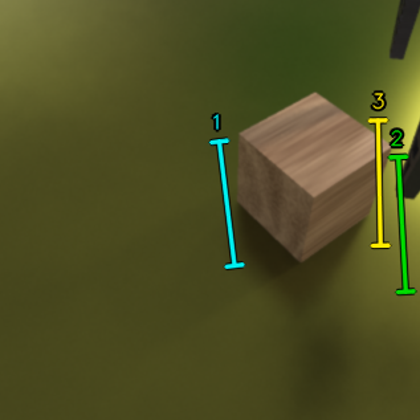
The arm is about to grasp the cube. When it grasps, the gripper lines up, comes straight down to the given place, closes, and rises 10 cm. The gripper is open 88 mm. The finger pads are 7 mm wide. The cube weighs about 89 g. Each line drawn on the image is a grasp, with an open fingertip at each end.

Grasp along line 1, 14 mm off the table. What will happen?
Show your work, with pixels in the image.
Open fingertips: [219, 141] and [234, 265]
Way in: clear.
Between the pads: nothing. They close 4 mm to the side of it.
Answer: The fingers miss it, and close on air.
